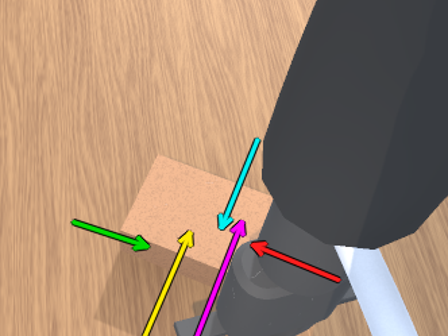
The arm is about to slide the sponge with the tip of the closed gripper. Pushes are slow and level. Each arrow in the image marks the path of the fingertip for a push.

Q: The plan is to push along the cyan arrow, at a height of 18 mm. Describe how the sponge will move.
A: It slides, and turns clockwise by about 20° (seen from above).

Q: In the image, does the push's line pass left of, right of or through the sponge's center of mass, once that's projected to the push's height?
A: Right of it

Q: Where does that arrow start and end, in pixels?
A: From (257, 140) to (221, 227)
